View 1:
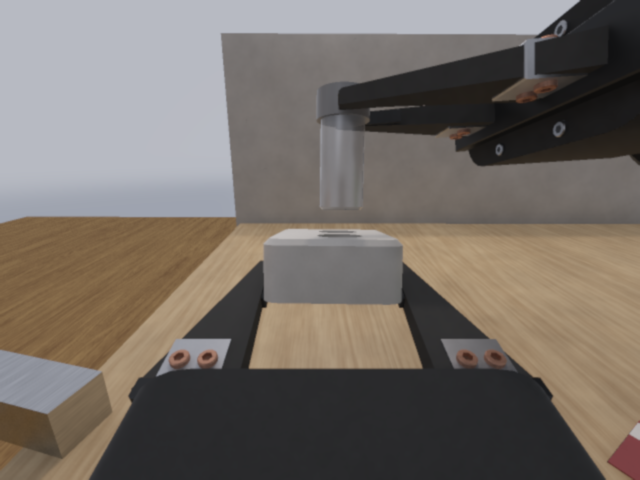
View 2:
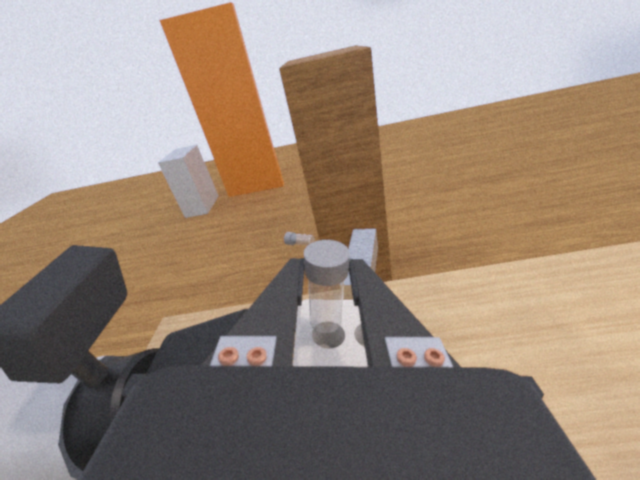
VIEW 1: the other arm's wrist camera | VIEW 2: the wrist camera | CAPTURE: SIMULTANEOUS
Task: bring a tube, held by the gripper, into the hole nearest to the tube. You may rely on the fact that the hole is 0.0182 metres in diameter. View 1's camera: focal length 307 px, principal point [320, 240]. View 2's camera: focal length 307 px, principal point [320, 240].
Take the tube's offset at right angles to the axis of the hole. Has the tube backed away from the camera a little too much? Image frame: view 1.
No

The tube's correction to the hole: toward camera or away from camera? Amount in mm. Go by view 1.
Away from camera, 2 mm.

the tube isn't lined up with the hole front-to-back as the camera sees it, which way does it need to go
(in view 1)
back, away from the camera
